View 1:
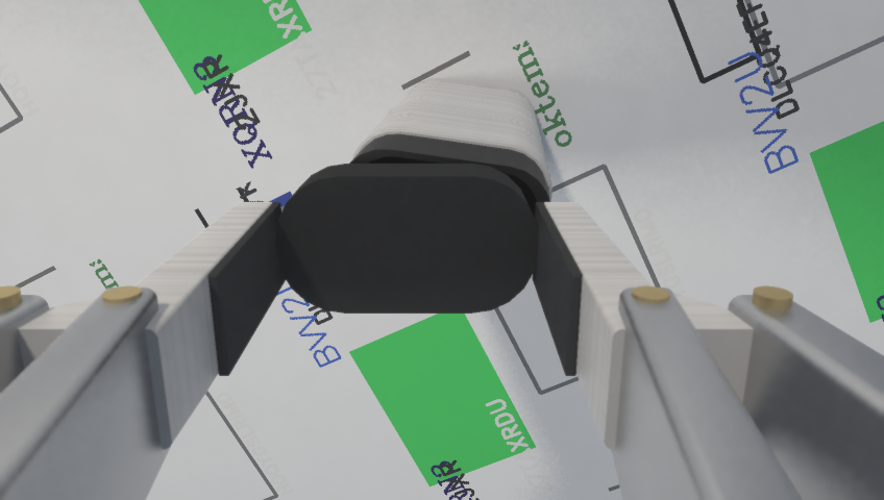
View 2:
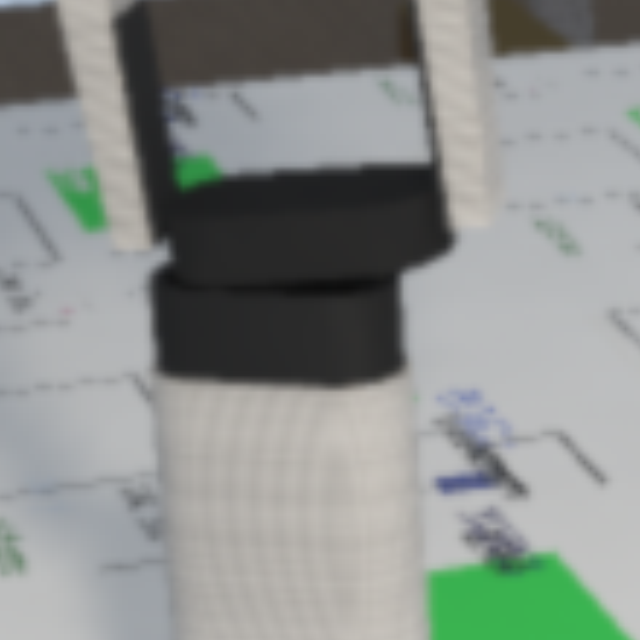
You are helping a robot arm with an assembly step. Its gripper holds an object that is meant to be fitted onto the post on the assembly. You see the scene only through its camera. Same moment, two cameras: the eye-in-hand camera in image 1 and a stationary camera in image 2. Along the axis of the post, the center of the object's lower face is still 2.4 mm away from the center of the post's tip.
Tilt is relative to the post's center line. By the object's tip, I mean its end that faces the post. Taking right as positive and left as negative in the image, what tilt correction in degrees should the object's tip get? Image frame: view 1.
4.0°

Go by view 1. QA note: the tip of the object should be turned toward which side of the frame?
Right

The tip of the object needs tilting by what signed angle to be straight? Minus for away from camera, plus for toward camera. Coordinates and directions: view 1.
+3.1°

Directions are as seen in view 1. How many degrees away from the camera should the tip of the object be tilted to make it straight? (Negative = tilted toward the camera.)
-3.1°

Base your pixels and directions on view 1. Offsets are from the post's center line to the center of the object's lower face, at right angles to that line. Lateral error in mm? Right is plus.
-5.4 mm

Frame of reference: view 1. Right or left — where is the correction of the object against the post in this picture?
Right

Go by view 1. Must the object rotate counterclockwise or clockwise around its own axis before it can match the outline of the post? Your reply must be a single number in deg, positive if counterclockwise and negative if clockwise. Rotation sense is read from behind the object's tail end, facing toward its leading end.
-7.2

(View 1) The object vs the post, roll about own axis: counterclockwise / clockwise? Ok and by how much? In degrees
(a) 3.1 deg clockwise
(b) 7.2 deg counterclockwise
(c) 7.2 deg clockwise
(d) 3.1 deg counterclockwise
b

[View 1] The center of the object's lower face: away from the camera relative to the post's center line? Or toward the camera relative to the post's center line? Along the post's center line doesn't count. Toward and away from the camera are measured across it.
away
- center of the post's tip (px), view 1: (443, 209)
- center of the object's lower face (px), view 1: (409, 228)
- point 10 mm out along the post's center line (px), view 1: (439, 224)
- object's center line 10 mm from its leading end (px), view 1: (407, 242)
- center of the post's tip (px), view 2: (274, 274)
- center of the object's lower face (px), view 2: (316, 257)
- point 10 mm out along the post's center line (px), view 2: (270, 222)
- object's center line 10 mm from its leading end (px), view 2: (307, 205)
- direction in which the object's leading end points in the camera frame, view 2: [0.07, 0.94, 0.35]
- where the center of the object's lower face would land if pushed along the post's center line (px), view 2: (316, 269)
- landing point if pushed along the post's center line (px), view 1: (411, 224)

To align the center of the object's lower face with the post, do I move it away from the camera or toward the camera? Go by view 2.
toward

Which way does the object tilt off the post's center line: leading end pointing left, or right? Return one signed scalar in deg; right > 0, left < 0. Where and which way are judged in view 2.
5.0

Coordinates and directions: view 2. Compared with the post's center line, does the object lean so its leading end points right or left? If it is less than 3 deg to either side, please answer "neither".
right
